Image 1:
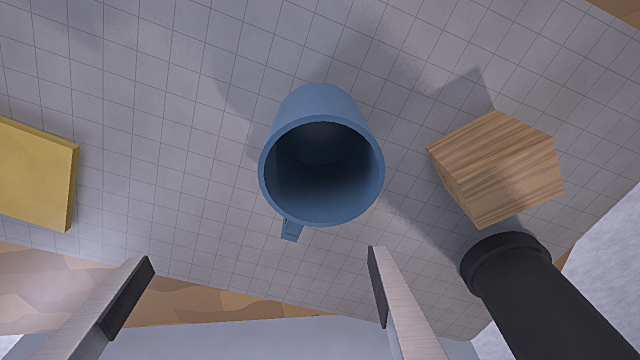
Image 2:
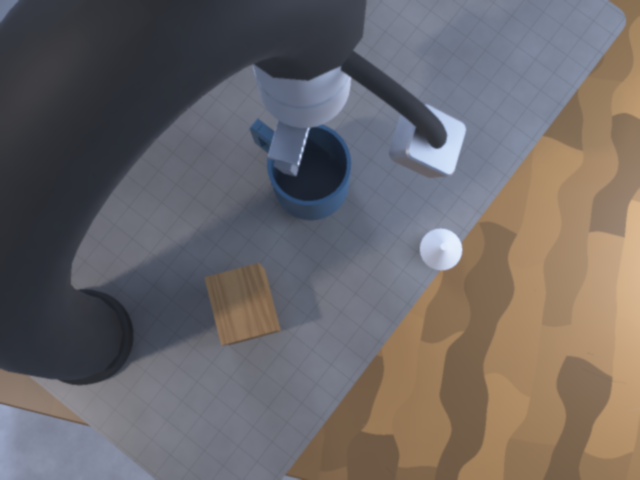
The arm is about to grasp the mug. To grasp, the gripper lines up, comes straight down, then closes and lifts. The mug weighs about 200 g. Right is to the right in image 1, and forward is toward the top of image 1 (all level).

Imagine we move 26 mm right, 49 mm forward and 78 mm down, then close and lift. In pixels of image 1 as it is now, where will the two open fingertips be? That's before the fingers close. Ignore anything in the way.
(239, 99) and (397, 93)

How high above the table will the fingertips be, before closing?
64 mm

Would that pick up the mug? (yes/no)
no

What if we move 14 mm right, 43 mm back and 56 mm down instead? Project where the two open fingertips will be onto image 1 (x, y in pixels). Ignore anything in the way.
(233, 247) and (369, 241)

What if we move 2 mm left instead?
(146, 264) and (361, 254)

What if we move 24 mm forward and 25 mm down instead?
(163, 184) and (362, 175)

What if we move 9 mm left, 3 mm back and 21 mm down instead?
(155, 237) and (341, 229)
